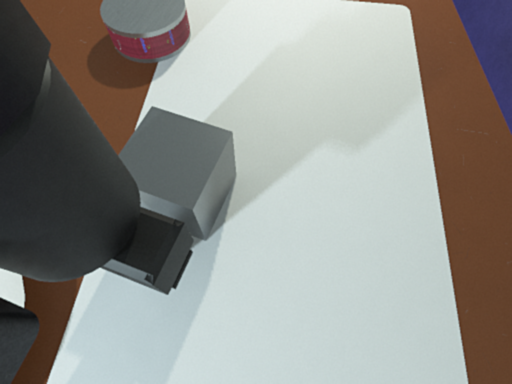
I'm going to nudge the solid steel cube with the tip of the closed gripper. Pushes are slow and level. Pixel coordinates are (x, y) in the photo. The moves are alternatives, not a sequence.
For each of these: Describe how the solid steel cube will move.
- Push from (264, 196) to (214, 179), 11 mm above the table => It slides, and turns counterclockwise by about 20° (seen from above).
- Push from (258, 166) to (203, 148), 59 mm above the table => It slides, and turns counterclockwise by about 10° (seen from above).
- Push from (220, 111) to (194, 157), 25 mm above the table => It slides along with almost no turn.
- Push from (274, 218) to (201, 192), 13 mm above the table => It slides along with almost no turn.
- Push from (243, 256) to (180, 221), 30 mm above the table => It slides, and turns clockwise by about 30° (seen from above).
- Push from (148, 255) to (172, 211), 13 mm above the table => It slides along with almost no turn.
